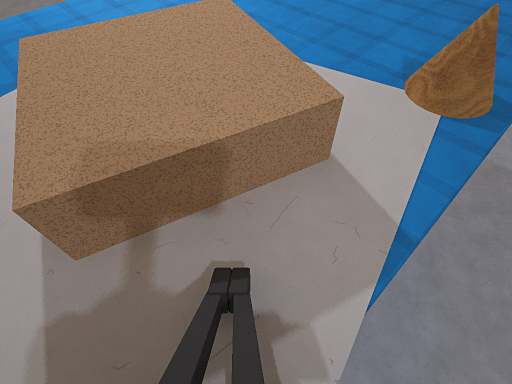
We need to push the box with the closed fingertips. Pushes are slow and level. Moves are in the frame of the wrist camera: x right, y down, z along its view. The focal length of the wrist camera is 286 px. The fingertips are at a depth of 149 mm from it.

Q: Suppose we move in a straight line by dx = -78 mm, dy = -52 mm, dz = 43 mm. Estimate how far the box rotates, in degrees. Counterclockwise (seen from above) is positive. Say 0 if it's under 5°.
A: -19

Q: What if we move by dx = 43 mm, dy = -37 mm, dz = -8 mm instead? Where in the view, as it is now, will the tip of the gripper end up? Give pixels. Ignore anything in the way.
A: (318, 207)

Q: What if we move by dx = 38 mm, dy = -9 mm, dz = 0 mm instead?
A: (304, 259)

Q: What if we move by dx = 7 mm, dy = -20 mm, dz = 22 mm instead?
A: (246, 232)

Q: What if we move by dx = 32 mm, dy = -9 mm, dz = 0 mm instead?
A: (294, 260)
